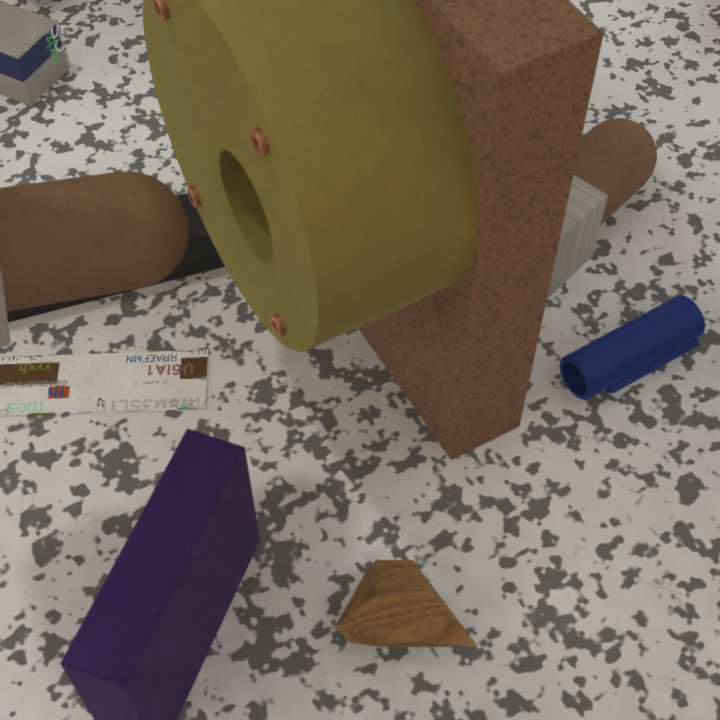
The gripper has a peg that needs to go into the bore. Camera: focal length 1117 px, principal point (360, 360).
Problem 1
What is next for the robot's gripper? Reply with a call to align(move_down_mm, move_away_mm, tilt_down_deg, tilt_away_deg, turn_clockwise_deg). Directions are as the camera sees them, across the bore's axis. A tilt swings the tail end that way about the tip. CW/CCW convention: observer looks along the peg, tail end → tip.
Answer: align(2.3, 0.7, 12, 2, 0)
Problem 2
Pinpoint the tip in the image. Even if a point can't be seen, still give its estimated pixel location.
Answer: (185, 221)
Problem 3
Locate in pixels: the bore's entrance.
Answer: (245, 207)
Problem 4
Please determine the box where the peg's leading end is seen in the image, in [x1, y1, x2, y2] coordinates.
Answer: [182, 210, 188, 233]
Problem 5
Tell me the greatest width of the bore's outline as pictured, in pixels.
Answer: 122 px
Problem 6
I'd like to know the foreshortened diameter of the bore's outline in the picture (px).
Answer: 30 px
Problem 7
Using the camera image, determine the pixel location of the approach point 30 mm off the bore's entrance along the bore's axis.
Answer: (137, 250)
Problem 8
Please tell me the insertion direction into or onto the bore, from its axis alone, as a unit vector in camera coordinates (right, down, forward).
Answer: [0.87, -0.40, 0.28]
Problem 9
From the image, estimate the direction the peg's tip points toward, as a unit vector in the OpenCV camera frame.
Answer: [0.92, -0.19, 0.34]
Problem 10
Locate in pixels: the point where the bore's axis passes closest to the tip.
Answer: (188, 230)
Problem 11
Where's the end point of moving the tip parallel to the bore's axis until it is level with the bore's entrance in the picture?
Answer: (243, 198)
